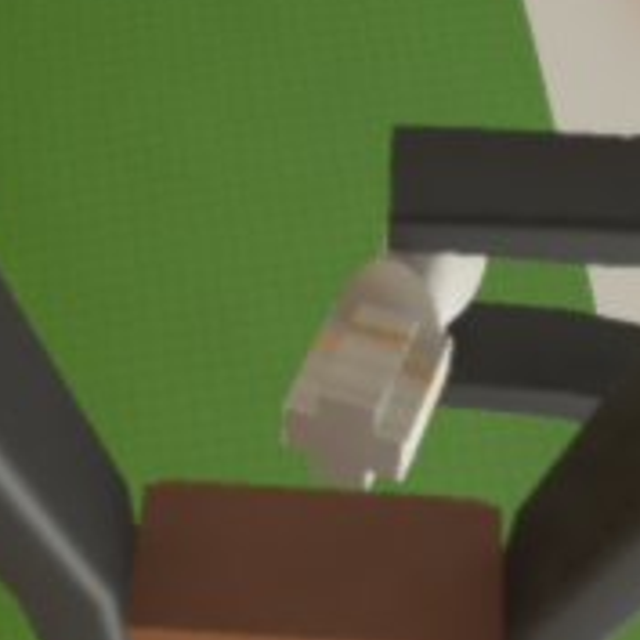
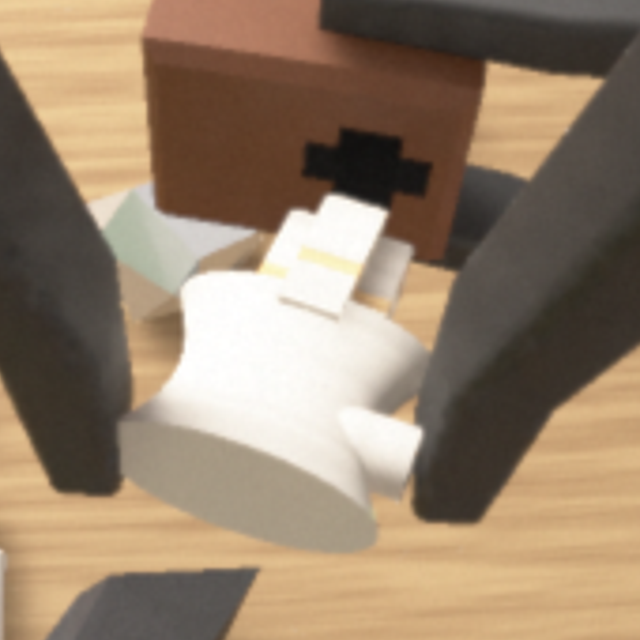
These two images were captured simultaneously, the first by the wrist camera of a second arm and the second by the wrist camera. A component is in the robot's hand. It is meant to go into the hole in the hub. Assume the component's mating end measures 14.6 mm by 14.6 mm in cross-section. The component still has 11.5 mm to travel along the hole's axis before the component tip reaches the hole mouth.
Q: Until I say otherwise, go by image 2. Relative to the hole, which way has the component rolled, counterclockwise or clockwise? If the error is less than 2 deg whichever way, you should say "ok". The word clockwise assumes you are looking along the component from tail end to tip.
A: ok

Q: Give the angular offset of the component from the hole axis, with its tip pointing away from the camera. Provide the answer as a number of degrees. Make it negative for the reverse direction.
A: 17

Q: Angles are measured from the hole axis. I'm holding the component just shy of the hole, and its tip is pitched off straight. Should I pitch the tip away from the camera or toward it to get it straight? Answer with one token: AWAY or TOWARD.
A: TOWARD

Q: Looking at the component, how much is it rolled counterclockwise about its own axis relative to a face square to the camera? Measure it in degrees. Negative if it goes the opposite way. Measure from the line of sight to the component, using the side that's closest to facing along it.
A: 11

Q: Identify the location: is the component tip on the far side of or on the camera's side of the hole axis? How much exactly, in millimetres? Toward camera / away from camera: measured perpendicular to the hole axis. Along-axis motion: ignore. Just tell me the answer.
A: 0.0 mm

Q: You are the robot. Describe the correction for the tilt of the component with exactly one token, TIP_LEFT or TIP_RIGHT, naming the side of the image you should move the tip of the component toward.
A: TIP_LEFT
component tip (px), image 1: [342, 444]
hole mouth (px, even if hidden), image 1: [337, 533]
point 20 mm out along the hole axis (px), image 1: [345, 380]
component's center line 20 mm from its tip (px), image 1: [394, 330]
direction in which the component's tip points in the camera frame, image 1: [-0.35, 0.77, -0.54]
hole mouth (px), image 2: [366, 169]
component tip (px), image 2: [349, 248]
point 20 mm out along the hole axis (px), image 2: [340, 311]
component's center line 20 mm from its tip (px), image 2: [295, 362]
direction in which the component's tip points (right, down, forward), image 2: [0.37, -0.68, 0.64]
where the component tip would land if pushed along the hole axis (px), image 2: [363, 169]
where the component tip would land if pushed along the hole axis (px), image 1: [337, 534]

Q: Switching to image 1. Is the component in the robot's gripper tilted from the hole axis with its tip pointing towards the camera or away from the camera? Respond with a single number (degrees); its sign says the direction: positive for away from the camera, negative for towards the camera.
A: -10

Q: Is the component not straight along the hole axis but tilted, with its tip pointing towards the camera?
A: yes
